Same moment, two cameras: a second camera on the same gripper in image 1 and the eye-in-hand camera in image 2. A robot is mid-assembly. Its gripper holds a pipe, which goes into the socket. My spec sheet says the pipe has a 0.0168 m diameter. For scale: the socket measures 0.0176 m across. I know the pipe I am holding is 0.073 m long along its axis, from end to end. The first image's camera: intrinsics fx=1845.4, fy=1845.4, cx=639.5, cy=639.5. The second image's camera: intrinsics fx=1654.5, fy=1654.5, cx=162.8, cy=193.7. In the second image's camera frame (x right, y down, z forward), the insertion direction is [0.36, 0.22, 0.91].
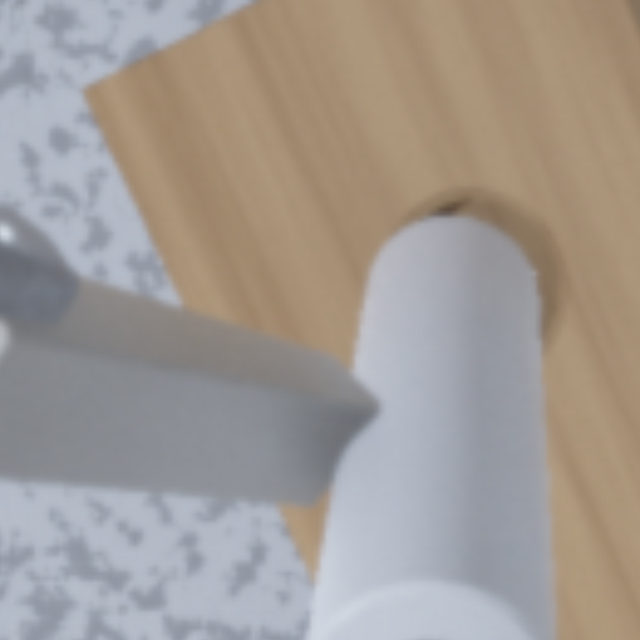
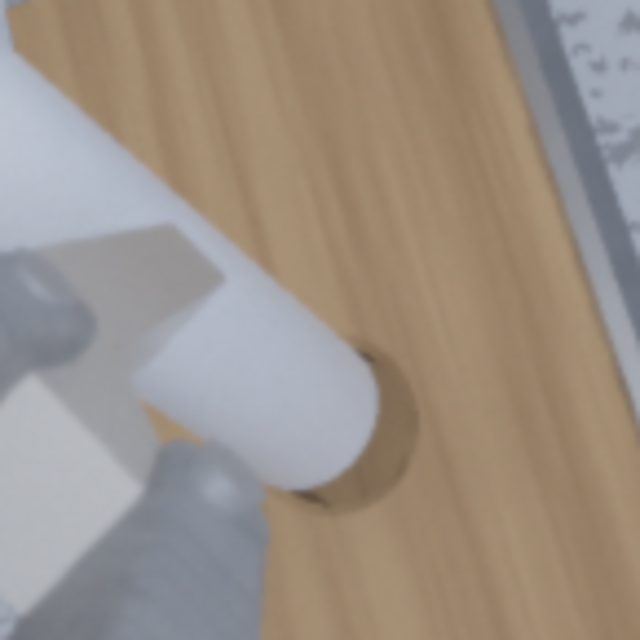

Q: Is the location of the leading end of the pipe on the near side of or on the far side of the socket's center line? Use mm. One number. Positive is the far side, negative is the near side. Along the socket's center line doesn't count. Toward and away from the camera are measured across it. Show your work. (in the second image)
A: The second image: tip at (305, 413), socket at (329, 423)
The first image: tip at (452, 298), socket at (474, 287)
Let g be the gap along the axis, d the offset away from the second image's camera, and s the offset downward in the second image
s ≈ -0.2 mm
In the second image it looks 2.7 mm out along the axis: 0.28 g + 0.96 d = 2.7
In the first image it looks 2.4 mm out along the axis: 0.29 g - 0.8 d - 0.53 s = 2.4
Solving: g = 8.7 mm, d = 0.3 mm
Answer: 0.3
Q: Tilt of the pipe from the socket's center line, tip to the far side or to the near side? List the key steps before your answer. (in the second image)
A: Tip at (305, 413)
50 mm back along its center line: (27, 196)
If it were straight, that would be at (126, 349)
The difference has a component of 161.1 px to the far side
At about 11.05 px/mm, that's 161.1 / 11.05 = 14.6 mm
Its rear end leans asin(14.6 / 50) = 17° that way, so its tip points to the near side
Answer: near side
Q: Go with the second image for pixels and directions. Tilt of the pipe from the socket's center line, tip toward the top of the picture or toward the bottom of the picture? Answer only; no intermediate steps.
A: down
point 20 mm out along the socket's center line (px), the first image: (416, 309)
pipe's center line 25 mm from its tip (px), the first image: (447, 399)
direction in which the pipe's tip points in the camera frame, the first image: [-0.07, -0.51, 0.86]
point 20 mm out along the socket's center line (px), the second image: (275, 404)
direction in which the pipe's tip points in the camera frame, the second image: [0.53, 0.46, 0.71]
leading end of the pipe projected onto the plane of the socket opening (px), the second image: (327, 421)
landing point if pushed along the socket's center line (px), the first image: (476, 289)
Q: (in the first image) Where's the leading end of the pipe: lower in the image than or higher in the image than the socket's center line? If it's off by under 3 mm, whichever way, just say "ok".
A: ok
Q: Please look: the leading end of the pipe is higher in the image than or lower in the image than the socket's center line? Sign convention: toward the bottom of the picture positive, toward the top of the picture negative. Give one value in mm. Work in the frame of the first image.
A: 0.3
